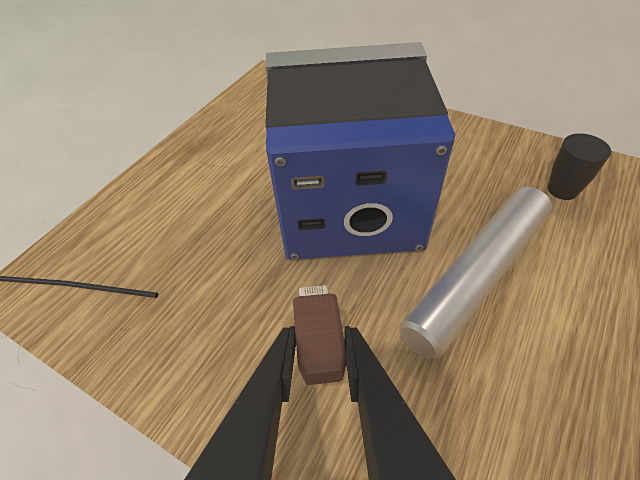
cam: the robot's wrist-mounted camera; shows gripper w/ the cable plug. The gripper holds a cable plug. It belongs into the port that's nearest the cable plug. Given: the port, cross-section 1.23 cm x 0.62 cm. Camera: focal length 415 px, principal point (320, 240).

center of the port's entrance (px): (311, 224)
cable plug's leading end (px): (313, 290)
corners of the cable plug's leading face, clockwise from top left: (299, 287), (327, 284), (327, 293), (299, 295)
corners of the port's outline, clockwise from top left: (298, 221), (323, 219), (324, 227), (299, 229)
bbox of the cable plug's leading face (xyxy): [299, 284, 327, 295]
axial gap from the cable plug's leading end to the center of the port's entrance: 42.4 mm
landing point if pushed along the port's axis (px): (309, 216)
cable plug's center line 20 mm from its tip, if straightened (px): (315, 333)
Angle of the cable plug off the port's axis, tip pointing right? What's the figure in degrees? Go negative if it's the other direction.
-3
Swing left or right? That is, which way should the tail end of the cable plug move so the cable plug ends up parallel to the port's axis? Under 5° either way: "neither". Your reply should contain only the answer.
neither
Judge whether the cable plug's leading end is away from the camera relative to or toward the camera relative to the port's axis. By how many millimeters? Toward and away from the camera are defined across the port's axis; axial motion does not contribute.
toward, 5.9 mm
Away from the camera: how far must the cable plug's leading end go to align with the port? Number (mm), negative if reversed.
5.9
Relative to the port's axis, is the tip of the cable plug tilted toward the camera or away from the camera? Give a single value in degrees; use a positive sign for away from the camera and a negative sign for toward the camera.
6
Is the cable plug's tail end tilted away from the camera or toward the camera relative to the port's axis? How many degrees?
toward, 6°
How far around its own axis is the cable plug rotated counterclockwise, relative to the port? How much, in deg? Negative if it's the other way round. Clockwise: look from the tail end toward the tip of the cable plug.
-2
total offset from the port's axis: 5.9 mm
